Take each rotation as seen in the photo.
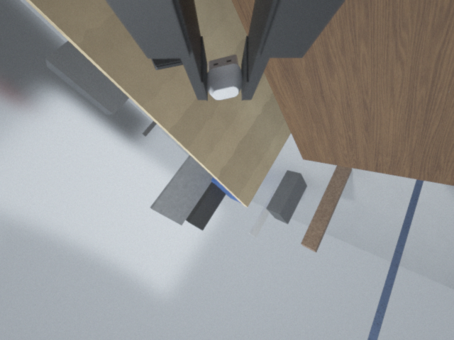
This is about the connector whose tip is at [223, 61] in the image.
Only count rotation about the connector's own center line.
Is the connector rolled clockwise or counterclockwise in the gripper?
counterclockwise
